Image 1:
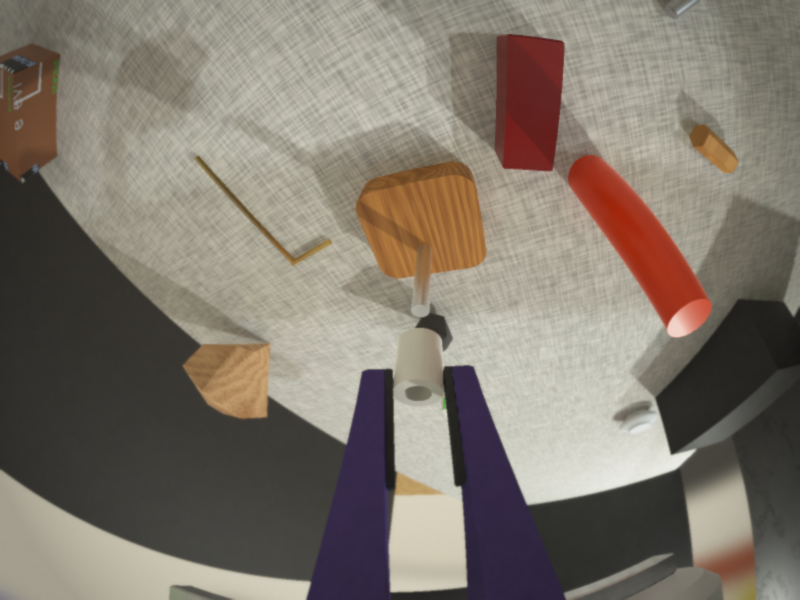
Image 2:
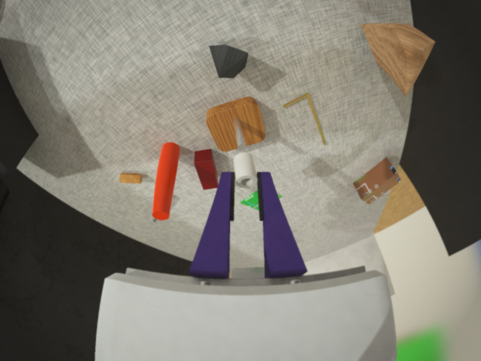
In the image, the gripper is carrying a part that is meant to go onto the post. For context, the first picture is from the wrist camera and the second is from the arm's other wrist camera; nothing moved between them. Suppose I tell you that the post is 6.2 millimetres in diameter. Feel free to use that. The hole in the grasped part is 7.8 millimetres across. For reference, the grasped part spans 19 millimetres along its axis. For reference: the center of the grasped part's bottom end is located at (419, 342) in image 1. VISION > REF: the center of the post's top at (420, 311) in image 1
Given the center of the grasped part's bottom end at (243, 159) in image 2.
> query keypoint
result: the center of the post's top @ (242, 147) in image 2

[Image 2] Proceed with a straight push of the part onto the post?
Not yet. Tilt the part's rear end 3° right and 4° to the near side, pivoting on its leading end. Then slide it straight on.

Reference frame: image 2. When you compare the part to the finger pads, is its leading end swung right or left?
Left
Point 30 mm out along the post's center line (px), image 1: (413, 390)
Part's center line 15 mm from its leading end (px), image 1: (418, 382)
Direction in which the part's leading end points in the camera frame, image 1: [0.07, -0.65, 0.76]
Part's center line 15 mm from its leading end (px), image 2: (246, 177)
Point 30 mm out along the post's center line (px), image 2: (248, 178)
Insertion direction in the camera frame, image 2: [-0.13, -0.77, 0.63]
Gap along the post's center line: 13 mm
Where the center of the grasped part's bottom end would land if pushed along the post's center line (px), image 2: (241, 146)
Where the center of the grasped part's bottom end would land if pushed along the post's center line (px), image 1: (421, 312)
